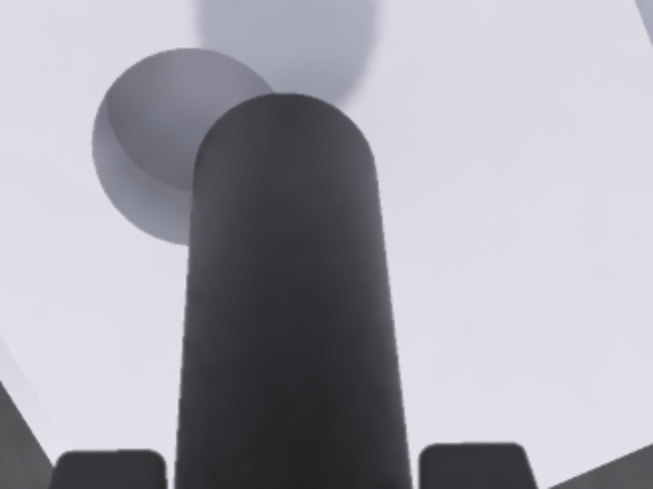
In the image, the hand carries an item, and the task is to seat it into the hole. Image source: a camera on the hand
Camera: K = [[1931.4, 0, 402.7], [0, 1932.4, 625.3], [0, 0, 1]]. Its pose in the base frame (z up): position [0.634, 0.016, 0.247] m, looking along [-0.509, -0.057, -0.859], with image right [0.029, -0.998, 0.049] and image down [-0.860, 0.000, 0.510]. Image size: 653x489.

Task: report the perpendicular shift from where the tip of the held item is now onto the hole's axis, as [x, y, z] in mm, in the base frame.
[-0.2, 9.1, 0.0]

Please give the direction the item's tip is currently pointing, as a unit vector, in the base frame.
[0.12, 0.01, -0.99]

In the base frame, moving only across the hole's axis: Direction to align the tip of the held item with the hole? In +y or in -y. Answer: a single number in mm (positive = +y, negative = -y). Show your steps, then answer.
Move right ≈ -9.0 mm, along [-0.09, -1.00, 0.00]
Move away from the camera ≈ 1.0 mm, along [-1.00, 0.09, 0.00]
y: -9.0 × -1.0 + 1.0 × 0.09 = 9.1 mm
Final answer: 9.1

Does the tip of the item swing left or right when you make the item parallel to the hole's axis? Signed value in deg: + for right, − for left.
1

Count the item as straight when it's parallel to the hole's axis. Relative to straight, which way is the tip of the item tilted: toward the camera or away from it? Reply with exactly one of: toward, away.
toward

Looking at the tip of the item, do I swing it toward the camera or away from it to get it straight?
Away

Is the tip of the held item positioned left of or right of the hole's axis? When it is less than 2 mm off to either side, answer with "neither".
right

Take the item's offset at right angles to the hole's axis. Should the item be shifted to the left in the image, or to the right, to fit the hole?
It should be shifted to the left.

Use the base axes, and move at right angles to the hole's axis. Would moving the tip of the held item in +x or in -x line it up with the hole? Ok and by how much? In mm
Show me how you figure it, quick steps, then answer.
Move right ≈ -9.0 mm, along [-0.09, -1.00, 0.00]
Move away from the camera ≈ 1.0 mm, along [-1.00, 0.09, 0.00]
x: -9.0 × -0.09 + 1.0 × -1.0 = -0.2 mm
Final answer: 0.2 mm -x

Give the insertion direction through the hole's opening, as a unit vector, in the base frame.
[0.00, 0.00, -1.00]

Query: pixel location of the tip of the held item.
(285, 180)

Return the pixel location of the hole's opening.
(193, 149)

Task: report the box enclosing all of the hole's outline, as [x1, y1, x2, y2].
[92, 48, 293, 246]

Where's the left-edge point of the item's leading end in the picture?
(193, 172)

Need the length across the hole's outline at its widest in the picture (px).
205

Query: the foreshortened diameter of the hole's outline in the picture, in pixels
195

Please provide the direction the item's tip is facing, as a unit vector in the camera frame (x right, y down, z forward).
[-0.06, -0.61, 0.79]

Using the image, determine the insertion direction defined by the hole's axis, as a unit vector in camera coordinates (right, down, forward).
[-0.05, -0.51, 0.86]

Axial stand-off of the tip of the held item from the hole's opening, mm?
10.0 mm

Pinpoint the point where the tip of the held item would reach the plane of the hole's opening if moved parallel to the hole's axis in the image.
(285, 149)
